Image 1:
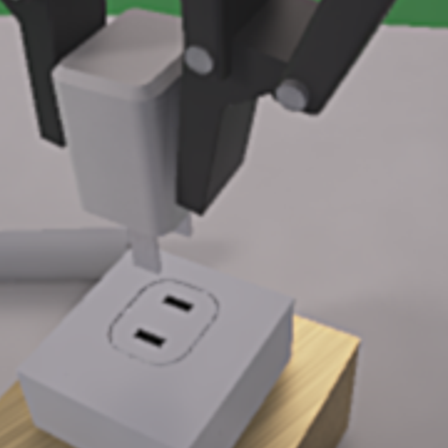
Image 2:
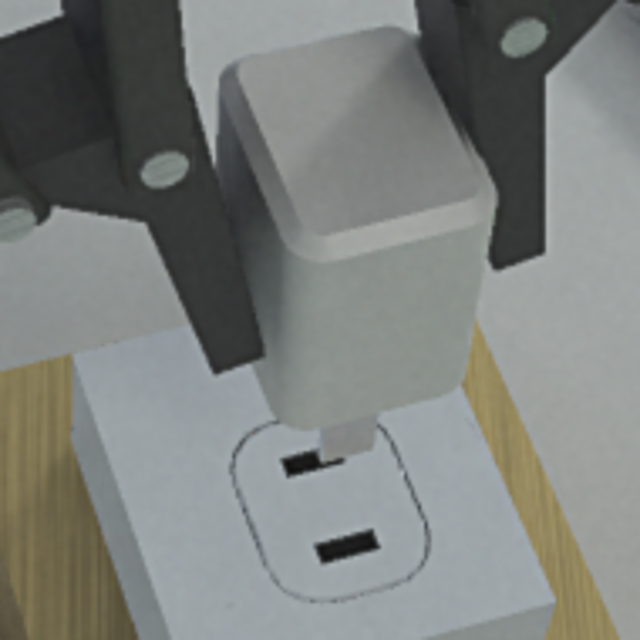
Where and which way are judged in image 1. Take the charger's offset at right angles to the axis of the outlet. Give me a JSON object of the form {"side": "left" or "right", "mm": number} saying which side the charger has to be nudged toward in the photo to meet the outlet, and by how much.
{"side": "left", "mm": 2.0}
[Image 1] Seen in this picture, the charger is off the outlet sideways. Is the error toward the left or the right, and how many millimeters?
Toward the right, 2.0 mm
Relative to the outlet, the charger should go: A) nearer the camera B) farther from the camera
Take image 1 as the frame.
B
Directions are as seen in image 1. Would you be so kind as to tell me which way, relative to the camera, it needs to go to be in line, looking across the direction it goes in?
Away from the camera
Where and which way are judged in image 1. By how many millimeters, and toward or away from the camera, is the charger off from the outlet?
1.5 mm toward the camera.
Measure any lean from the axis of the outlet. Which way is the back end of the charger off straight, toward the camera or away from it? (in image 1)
Toward the camera, by 2°.
